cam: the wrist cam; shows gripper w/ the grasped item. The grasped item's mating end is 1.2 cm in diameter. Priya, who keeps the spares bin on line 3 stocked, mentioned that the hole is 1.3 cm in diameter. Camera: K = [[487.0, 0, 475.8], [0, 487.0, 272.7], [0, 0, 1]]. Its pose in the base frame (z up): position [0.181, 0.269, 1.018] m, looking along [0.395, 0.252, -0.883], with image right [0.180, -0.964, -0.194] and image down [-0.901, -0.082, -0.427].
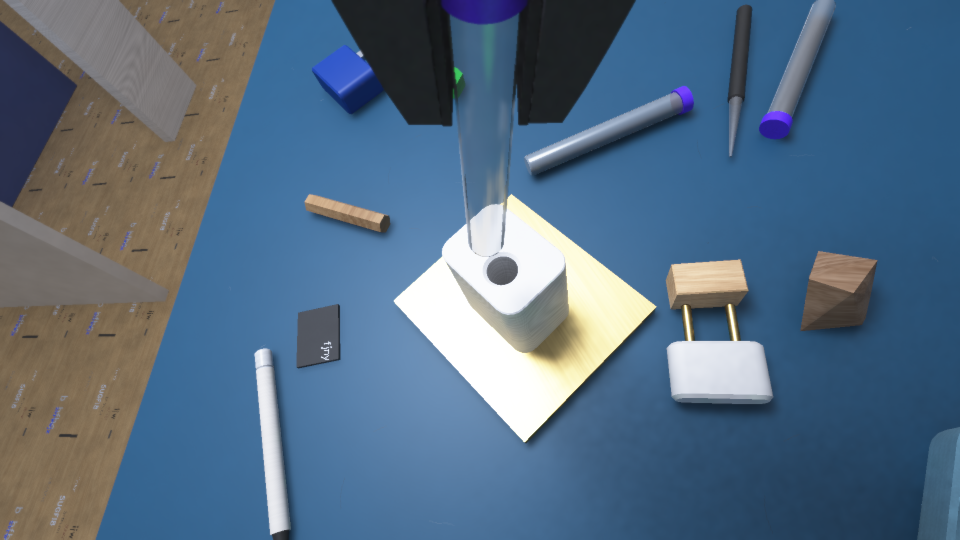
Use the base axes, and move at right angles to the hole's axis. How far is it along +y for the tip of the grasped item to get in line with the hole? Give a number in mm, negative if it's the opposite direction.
1.6

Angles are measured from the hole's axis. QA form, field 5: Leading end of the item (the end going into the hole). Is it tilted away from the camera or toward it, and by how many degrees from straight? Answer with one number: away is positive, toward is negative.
7.8°

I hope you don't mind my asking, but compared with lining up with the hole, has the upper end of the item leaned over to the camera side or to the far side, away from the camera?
Camera side

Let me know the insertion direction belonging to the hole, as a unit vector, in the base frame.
[0.00, 0.00, -1.00]

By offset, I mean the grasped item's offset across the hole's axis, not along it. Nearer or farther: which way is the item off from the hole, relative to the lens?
Nearer

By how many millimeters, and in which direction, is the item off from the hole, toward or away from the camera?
7.6 mm toward the camera
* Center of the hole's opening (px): (501, 269)
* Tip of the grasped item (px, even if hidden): (486, 241)
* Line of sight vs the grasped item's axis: 24.3 deg
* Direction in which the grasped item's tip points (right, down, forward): [0.02, 0.35, 0.94]
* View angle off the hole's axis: 27.3 deg
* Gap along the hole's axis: 37.1 mm
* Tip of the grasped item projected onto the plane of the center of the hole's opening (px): (502, 286)
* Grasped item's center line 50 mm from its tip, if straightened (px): (449, 139)
